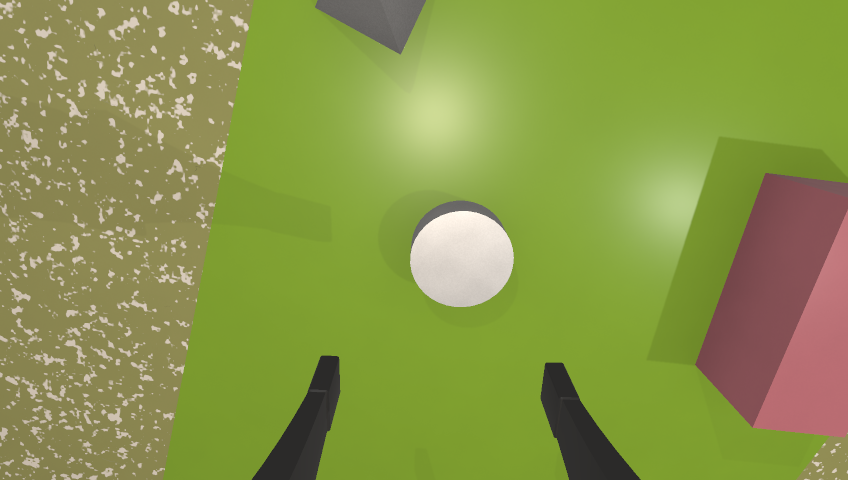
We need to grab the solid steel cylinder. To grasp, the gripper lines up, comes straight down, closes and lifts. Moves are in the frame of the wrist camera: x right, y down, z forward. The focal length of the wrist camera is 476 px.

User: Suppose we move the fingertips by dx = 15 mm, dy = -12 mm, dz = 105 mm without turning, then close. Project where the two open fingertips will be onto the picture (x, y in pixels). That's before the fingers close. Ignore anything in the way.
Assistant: [395, 304] and [524, 308]

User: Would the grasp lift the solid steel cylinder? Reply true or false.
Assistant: false

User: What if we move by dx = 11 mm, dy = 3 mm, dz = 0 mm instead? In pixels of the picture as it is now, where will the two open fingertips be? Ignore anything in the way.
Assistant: [369, 383] and [571, 389]

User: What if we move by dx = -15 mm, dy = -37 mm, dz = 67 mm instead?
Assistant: [334, 267] and [482, 272]
